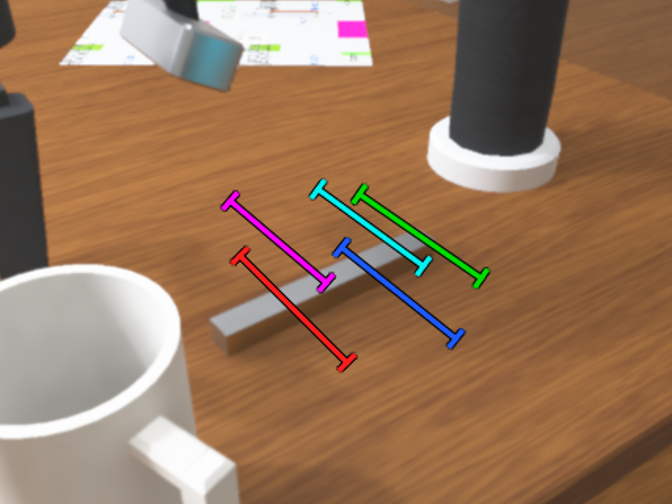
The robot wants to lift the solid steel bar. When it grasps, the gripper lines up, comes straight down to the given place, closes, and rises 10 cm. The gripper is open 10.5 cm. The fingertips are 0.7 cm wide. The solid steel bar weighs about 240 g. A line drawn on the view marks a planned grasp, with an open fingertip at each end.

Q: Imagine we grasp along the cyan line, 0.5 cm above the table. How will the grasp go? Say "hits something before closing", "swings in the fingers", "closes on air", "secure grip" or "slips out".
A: swings in the fingers
